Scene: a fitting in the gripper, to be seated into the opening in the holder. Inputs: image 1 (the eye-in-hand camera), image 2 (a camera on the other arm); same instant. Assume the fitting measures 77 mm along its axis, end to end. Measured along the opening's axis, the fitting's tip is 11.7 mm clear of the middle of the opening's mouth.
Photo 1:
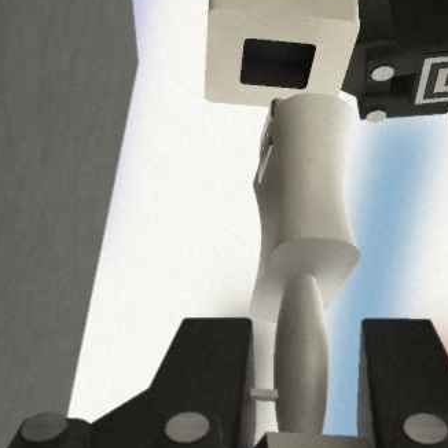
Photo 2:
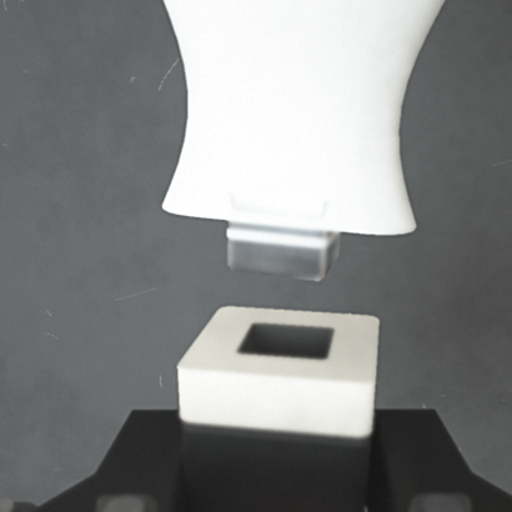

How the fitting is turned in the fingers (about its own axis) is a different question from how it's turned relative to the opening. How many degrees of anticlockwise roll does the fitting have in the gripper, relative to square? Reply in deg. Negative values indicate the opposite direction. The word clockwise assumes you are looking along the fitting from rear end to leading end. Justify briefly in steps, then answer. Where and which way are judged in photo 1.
Across its leading end, its midline runs from x=266, y=118 to x=332, y=127
Square in the fingers, that would run from x=266, y=123 to x=333, y=123
So it's rolled about 13° clockwise
Final answer: -13
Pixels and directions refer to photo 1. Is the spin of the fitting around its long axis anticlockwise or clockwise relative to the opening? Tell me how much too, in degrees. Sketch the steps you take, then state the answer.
Across its leading end, its midline runs from x=266, y=118 to x=332, y=127
Matched to the opening, that would run from x=266, y=120 to x=332, y=126
So it's rolled about 5° clockwise
Final answer: 5° clockwise
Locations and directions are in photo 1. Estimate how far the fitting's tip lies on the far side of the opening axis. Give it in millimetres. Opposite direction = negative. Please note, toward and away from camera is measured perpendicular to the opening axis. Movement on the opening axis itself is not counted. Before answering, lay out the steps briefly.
Photo 1: leading end at x=299, y=123, opening at x=276, y=64
Photo 2: leading end at x=285, y=263, opening at x=287, y=340
Let g be the gap along the axis, d the offset away from photo 1's camera, and s the offset to the right in photo 1
s ≈ 3.8 mm
In photo 1 it looks 9.3 mm out along the axis: 0.77 g + 0.63 d - 0.01 s = 9.3
In photo 2 it looks -0.5 mm across the axis (right is positive): -1.0 d - 0.01 s = -0.5
Solving: g = 11.7 mm, d = 0.5 mm
Final answer: 0.5
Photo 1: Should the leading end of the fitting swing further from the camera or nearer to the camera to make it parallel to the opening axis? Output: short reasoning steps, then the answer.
Leading end at x=299, y=123
50 mm back along its center line: x=300, y=424
If it were straight, that would be at x=302, y=427
The difference has a component of 2.8 px nearer to the camera
At about 1.57 px/mm, that's 2.8 / 1.57 = 1.8 mm
Its rear end leans asin(1.8 / 50) = 2° that way, so its leading end points further from the camera
Final answer: Nearer
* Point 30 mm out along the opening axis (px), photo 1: x=275, y=220
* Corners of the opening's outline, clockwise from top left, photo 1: x=244, y=37, x=317, y=44, x=306, y=89, x=239, y=83
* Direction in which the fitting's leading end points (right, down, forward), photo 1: [0.00, -0.89, 0.45]
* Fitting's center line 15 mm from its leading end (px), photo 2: x=291, y=136
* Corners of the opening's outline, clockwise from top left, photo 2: x=252, y=322, x=335, y=327, x=327, y=360, x=234, y=353
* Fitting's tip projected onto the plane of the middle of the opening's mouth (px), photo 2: x=283, y=350
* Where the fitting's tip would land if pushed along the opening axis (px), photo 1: x=299, y=66
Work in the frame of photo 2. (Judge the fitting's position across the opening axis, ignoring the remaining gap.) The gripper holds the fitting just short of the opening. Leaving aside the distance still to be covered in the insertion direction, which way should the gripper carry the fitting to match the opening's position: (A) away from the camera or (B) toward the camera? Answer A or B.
A
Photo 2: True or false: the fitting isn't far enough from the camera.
True
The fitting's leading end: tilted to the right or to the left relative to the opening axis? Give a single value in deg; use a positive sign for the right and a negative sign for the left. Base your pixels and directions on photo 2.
-2
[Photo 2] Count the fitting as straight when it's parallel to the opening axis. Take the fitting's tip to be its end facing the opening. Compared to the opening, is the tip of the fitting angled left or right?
Left.
